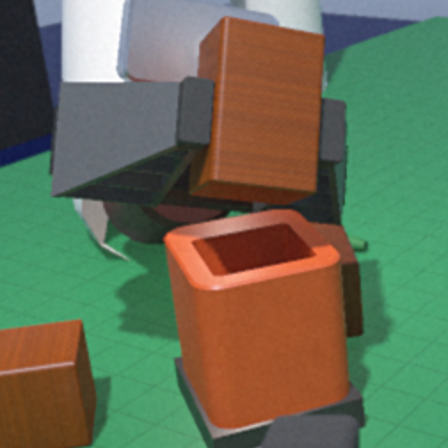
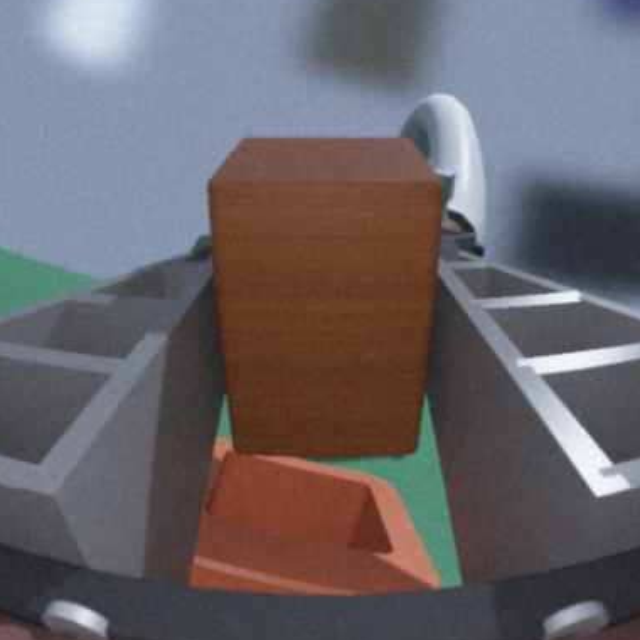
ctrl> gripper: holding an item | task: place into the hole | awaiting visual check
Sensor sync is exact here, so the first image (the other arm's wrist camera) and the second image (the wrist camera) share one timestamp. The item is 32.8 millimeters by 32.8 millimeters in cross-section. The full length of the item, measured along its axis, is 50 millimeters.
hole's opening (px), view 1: x=252, y=248
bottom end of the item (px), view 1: x=251, y=194
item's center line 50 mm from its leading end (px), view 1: x=261, y=39
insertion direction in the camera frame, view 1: [0.02, 0.92, 0.39]
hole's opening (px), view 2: x=299, y=498
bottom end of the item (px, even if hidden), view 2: x=325, y=402
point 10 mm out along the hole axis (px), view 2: x=313, y=456
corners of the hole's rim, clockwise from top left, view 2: x=226, y=448, x=369, y=483, x=396, y=555, x=203, y=513
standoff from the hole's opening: 20.3 mm
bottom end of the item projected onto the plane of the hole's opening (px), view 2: x=298, y=488
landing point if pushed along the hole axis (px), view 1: x=257, y=253
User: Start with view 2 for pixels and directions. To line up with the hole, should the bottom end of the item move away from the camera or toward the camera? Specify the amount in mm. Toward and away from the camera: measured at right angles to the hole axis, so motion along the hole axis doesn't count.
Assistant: toward, 4.8 mm
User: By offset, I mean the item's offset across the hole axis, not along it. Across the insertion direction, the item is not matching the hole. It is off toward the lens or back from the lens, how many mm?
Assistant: Back from the lens, 4.8 mm.
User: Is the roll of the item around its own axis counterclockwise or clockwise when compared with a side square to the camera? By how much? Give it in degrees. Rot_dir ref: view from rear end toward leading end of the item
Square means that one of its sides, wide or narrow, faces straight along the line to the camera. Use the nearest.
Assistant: 0°
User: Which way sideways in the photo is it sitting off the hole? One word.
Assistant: left
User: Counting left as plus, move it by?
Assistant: -0.9 mm
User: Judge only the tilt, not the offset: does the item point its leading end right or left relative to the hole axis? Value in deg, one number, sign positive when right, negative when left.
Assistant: 12
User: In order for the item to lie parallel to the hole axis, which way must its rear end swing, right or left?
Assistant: right
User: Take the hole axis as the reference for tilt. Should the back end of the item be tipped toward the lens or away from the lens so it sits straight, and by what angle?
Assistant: Away from the lens, 27°
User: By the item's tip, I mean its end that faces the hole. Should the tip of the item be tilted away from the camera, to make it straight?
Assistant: No
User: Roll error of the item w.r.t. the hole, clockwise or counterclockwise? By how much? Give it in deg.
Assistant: 0°
